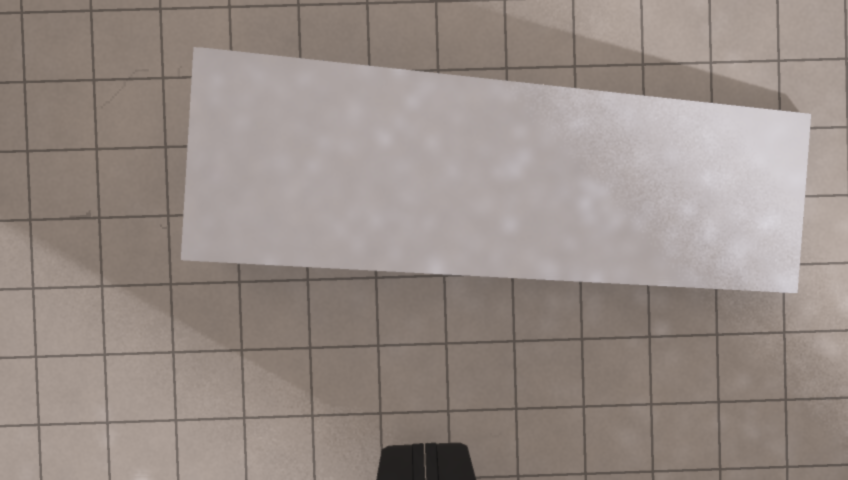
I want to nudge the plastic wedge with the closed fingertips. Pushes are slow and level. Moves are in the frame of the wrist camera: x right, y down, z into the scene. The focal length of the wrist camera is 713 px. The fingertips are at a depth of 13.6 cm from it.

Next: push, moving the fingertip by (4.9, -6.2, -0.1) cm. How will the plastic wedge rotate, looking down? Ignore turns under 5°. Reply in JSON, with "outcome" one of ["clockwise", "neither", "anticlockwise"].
{"outcome": "anticlockwise"}

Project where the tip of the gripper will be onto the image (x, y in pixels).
(684, 128)

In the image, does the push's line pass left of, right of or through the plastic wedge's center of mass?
Right of it
